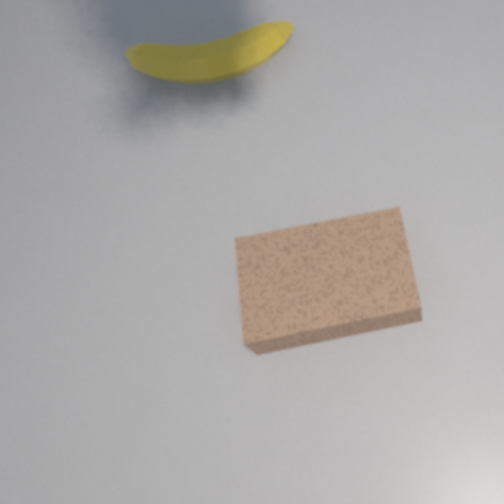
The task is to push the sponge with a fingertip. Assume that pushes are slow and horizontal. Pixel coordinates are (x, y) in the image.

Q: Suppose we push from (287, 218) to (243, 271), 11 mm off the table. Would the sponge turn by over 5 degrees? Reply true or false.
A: true
